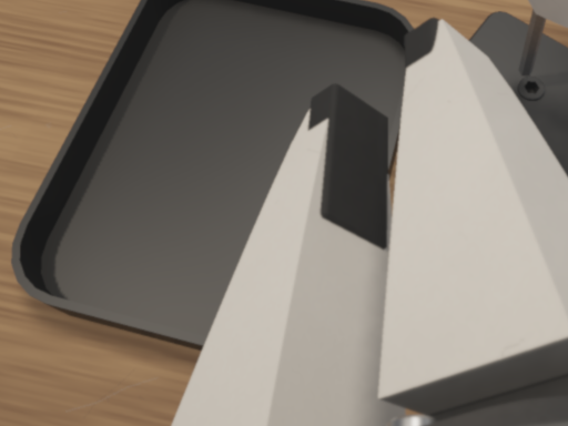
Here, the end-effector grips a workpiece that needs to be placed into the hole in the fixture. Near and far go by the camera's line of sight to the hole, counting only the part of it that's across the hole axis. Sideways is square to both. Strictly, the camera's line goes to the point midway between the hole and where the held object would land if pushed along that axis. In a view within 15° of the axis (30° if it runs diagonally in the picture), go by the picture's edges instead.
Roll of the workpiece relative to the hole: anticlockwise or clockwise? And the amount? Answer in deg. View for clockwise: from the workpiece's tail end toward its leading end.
0.0 degrees
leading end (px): (525, 71)
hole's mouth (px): (531, 87)
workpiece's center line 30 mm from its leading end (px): (536, 26)
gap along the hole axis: 7 mm
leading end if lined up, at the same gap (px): (535, 77)
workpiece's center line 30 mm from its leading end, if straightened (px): (542, 26)
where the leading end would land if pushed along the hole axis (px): (521, 81)
